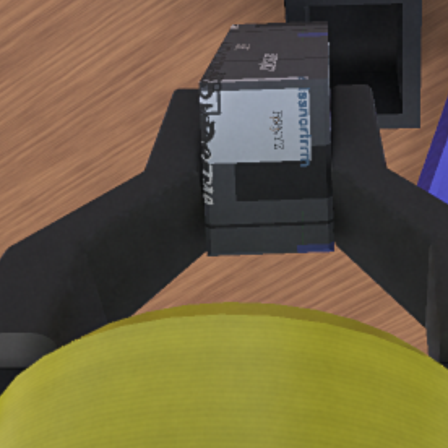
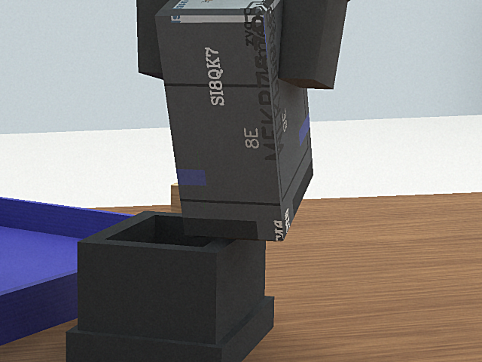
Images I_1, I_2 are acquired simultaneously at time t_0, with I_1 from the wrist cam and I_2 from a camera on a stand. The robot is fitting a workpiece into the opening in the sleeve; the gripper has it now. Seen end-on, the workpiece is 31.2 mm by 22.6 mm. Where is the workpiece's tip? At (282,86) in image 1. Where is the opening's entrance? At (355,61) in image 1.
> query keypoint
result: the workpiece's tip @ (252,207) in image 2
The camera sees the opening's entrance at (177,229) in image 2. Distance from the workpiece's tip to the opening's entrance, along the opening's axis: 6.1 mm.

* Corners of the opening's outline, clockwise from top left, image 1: (304,6), (402,3), (402,113), (310,116)
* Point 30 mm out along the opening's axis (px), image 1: (359,141)
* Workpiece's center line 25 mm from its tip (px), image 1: (276,119)
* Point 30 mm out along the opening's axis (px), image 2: (178,102)
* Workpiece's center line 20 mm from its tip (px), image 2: (244,128)
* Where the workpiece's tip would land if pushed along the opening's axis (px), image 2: (251,233)
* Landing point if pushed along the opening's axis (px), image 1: (284,71)
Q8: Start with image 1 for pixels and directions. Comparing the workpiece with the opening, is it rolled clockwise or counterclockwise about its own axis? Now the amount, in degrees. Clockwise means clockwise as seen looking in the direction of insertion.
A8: 0°
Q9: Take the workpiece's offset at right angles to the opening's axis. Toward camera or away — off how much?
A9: 3.3 mm away from the camera.
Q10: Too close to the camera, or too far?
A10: Too far.
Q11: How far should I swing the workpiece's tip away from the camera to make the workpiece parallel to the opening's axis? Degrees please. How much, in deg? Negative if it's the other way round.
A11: -19
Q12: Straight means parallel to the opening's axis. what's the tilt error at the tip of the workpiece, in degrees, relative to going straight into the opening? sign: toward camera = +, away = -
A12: -19°
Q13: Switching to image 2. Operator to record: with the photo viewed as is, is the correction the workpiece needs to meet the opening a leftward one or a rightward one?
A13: Leftward
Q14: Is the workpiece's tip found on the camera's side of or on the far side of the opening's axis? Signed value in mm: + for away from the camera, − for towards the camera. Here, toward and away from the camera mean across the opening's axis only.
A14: -3.1
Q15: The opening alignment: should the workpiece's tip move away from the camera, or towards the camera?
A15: Away
